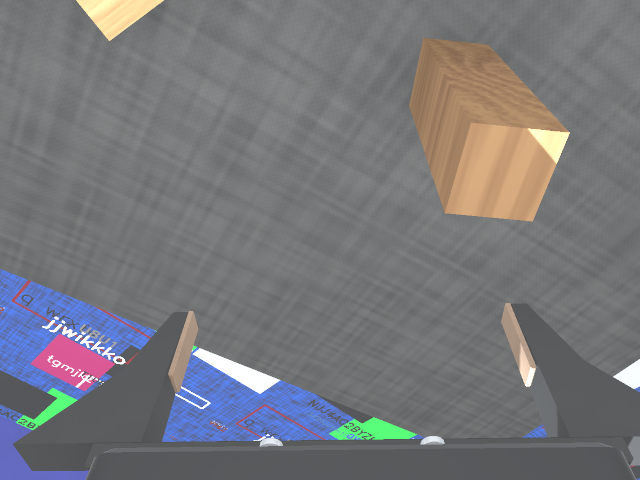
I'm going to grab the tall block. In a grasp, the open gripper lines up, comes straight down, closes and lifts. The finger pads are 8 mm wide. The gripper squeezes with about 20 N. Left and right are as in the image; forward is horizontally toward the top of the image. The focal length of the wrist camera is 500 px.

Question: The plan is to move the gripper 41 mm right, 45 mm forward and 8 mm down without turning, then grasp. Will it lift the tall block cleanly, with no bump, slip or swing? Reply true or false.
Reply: false
